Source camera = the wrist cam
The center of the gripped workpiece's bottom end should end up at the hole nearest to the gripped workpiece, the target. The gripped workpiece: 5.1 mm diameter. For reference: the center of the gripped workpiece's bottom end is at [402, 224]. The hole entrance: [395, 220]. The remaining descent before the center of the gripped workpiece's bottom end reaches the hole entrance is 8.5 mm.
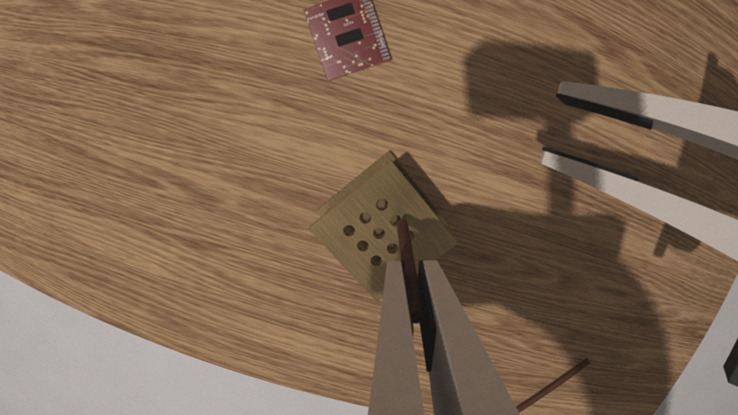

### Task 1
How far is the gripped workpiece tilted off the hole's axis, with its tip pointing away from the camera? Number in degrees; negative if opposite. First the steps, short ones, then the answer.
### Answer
If it were straight, the gripped workpiece would be seen about 20° from end-on
It's seen about 27° from end-on
Its tail end leans 27 - 20 = 7° further from the camera, so its tip points nearer to the camera
Answer: -7

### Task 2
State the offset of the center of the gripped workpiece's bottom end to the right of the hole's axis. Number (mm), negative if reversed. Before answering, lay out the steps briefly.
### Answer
Tip at [402, 224], hole at [395, 220]
Gap along the axis ≈ 8.5 mm
Pushed straight in, it lands at [401, 217]
Its miss has a component of 5.8 px to the right
Scale that way ≈ 2.15 px/mm
Offset = 5.8 / 2.15 = 2.7 mm
Answer: 2.7

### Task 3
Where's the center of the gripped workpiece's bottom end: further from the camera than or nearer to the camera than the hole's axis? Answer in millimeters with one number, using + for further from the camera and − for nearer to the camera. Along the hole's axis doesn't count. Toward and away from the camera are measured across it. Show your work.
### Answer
Tip at [402, 224], hole at [395, 220]
Gap along the axis ≈ 8.5 mm
Pushed straight in, it lands at [401, 217]
Its miss has a component of 1.8 px nearer to the camera
Scale that way ≈ 2.03 px/mm
Offset = 1.8 / 2.03 = 0.9 mm
Answer: -0.9

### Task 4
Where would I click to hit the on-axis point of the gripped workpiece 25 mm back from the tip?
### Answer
[406, 252]

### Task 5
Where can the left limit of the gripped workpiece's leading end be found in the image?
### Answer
[396, 224]

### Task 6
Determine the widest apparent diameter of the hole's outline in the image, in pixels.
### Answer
12

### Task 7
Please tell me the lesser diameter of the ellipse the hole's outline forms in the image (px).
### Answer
11

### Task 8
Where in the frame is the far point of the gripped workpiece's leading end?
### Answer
[402, 228]

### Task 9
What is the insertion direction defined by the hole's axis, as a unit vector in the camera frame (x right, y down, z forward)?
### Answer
[0.02, -0.29, 0.96]

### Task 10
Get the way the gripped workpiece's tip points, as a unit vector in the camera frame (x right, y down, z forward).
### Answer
[0.00, -0.42, 0.91]

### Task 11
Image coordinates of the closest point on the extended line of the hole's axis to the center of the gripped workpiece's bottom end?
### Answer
[396, 226]
